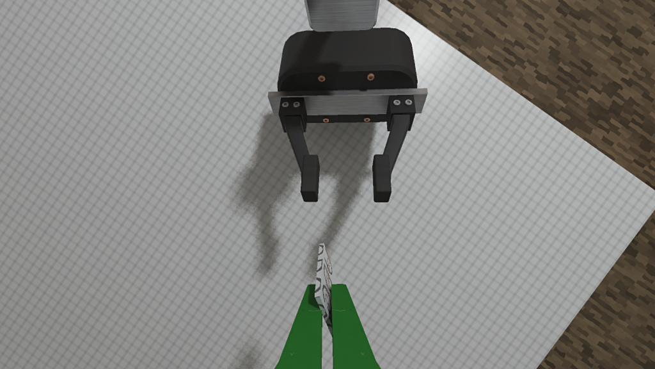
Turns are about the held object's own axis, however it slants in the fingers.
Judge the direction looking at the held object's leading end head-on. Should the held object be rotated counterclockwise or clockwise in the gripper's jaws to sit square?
counterclockwise
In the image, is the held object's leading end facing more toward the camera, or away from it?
away
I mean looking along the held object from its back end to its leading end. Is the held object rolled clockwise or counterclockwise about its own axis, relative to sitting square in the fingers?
counterclockwise
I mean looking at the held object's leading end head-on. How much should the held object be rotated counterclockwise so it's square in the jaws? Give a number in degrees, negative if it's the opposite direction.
17.0
